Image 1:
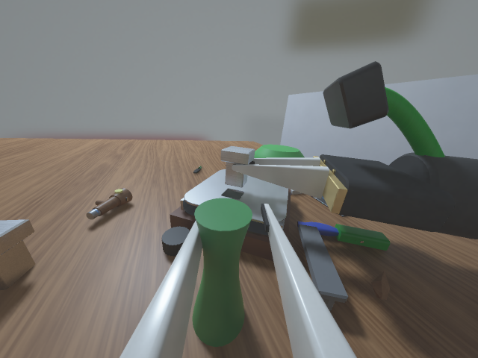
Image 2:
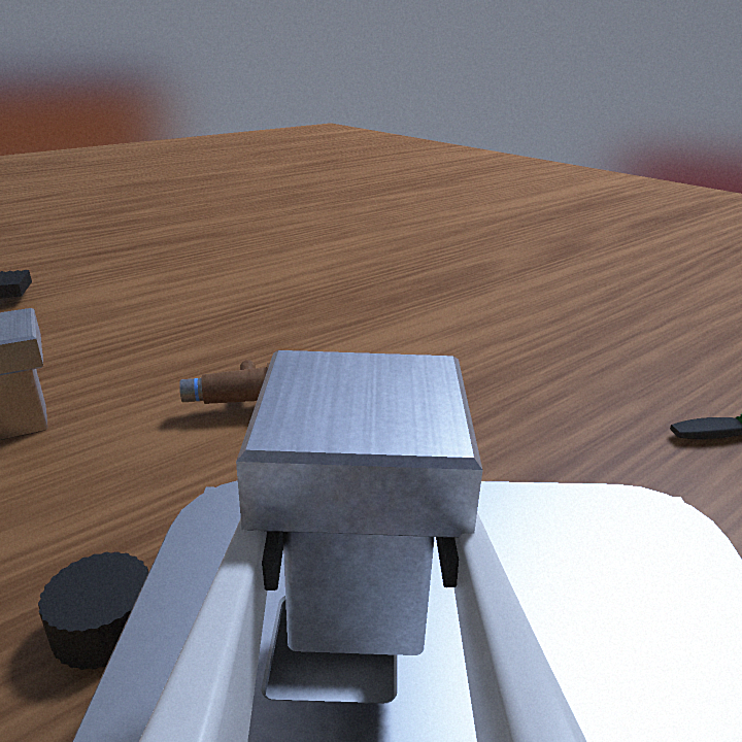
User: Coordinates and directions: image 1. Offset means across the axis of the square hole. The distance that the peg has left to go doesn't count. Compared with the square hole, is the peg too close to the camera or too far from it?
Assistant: Too far
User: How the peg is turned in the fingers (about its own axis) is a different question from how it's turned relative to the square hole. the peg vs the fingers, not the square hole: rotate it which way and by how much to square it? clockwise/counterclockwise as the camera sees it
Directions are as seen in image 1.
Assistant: counterclockwise, 2°
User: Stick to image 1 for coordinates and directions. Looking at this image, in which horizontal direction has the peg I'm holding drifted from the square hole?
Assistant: To the right.
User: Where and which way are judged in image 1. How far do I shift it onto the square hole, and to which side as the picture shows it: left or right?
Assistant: 3 mm to the left
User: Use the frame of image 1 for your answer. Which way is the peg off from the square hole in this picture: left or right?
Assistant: right
